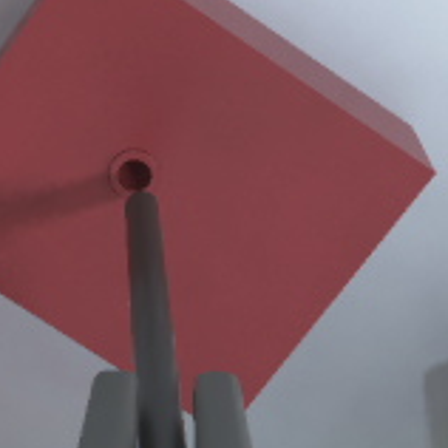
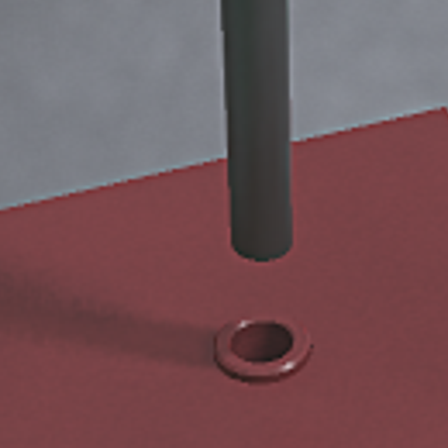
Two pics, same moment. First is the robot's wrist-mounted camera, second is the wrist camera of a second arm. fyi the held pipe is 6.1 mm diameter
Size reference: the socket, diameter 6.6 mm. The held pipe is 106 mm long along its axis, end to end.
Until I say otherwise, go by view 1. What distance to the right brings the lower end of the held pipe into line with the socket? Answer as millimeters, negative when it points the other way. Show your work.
Tip at (141, 206), socket at (134, 176)
Gap along the axis ≈ 14.2 mm
Pushed straight in, it lands at (143, 177)
Its miss has a component of 9.4 px to the right
Scale that way ≈ 5.19 px/mm
Offset = 9.4 / 5.19 = 1.8 mm
Final answer: -1.8

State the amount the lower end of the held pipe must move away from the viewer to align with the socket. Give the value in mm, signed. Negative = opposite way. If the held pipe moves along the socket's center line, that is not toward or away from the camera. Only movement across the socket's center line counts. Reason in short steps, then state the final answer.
View 1: tip at (141, 206), socket at (134, 176)
View 2: tip at (261, 241), socket at (261, 340)
Let g be the gap along the axis, d the offset away from view 1's camera, and s the offset to the right in view 1
s ≈ 1.8 mm
In view 1 it looks 5.3 mm out along the axis: 0.37 g + 0.93 d - 0.01 s = 5.3
In view 2 it looks 9.7 mm out along the axis: 0.75 g - 0.46 d - 0.47 s = 9.7
Solving: g = 14.1 mm, d = 0.1 mm
Final answer: -0.1

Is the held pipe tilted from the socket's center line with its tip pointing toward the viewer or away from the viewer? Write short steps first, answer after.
Tip at (141, 206)
50 mm back along its center line: (151, 329)
If it were straight, that would be at (133, 340)
The difference has a component of 12.2 px toward the viewer
At about 6.25 px/mm, that's 12.2 / 6.25 = 2.0 mm
Its tail end leans asin(2.0 / 50) = 2° that way, so its tip points away from the viewer
Final answer: Away

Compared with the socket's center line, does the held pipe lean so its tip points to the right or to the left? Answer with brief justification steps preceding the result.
Tip at (141, 206)
50 mm back along its center line: (151, 329)
If it were straight, that would be at (133, 340)
The difference has a component of 18.0 px to the right
At about 6.87 px/mm, that's 18.0 / 6.87 = 2.6 mm
Its tail end leans asin(2.6 / 50) = 3° that way, so its tip points to the left
Final answer: Left
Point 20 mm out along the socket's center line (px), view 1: (130, 217)
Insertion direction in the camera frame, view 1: [0.02, -0.24, 0.97]
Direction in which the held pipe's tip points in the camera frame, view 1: [-0.04, -0.21, 0.98]
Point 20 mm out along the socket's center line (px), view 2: (243, 187)
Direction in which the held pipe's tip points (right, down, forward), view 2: [-0.10, 0.68, 0.72]
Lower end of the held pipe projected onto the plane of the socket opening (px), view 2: (273, 347)
